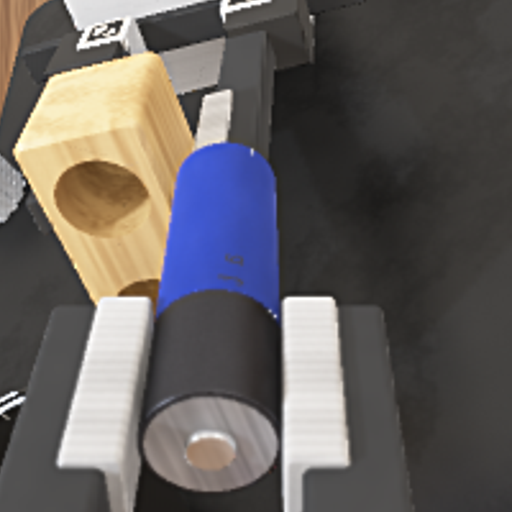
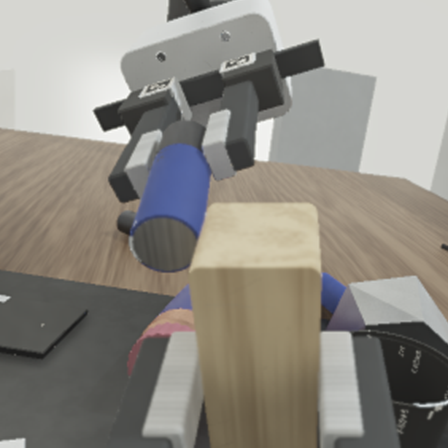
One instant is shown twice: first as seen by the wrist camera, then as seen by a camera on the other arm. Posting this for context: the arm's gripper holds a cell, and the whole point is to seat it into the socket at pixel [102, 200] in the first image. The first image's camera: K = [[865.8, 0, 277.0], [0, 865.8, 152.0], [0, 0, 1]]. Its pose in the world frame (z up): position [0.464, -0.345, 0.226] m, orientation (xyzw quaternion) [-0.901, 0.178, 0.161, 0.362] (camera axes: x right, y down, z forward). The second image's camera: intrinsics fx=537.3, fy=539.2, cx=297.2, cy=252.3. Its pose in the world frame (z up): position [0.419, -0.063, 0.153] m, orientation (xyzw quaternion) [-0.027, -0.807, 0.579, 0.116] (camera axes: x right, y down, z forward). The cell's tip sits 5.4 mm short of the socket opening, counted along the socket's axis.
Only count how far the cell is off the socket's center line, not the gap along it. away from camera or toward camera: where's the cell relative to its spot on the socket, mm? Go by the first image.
toward camera, 15.8 mm

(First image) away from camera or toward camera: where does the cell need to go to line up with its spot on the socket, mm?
away from camera, 15.8 mm

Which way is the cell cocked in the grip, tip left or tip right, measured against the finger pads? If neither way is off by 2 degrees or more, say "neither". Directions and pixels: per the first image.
neither

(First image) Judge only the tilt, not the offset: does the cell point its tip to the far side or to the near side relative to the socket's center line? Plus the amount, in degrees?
far side, 5 degrees

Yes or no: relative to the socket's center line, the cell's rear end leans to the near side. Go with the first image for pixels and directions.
yes

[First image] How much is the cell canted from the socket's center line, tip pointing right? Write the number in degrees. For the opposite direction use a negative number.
-2

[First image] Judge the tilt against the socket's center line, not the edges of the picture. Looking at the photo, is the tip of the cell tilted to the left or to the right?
To the left.

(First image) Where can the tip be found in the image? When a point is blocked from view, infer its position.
x=226, y=184

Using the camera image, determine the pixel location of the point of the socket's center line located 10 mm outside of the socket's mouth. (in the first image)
x=93, y=228

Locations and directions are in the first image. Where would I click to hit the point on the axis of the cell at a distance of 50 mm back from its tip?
x=216, y=348

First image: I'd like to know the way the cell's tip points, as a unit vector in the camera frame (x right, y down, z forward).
[-0.02, -0.50, 0.87]

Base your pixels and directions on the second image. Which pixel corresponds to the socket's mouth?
x=265, y=257

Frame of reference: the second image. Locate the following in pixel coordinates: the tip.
x=165, y=245

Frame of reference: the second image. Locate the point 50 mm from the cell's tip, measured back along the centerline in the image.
x=182, y=167

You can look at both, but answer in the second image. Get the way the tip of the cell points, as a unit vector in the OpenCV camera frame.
[0.07, 0.58, -0.81]

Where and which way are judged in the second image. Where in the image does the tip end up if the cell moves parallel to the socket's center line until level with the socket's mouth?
x=161, y=255

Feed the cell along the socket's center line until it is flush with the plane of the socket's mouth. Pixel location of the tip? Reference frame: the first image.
x=227, y=170

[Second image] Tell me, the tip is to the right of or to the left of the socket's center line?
left

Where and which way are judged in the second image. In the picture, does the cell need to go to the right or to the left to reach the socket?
It needs to go to the right.
